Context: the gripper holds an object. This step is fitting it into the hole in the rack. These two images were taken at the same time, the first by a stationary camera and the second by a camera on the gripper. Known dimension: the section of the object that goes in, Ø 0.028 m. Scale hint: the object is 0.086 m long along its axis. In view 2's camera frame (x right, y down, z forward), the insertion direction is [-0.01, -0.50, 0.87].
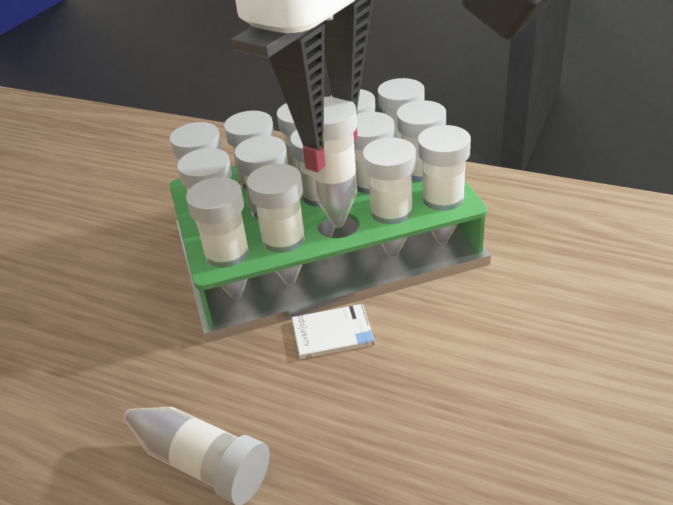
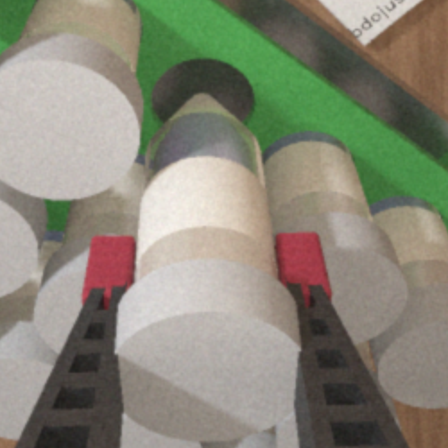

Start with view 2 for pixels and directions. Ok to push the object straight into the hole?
Yes. It's lined up and straight, so guide it straight in.
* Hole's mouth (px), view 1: (338, 224)
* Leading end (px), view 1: (338, 224)
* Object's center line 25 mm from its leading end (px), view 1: (335, 194)
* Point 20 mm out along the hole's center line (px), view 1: (335, 200)
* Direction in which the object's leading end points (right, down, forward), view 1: [0.07, 0.77, 0.63]
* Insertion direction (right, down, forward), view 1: [0.07, 0.77, 0.63]
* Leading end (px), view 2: (201, 104)
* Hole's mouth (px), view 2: (202, 103)
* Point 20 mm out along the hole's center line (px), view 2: (203, 147)
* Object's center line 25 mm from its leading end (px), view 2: (203, 159)
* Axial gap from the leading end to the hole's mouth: 0.2 mm
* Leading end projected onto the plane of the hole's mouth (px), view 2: (201, 104)
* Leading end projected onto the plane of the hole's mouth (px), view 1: (338, 224)
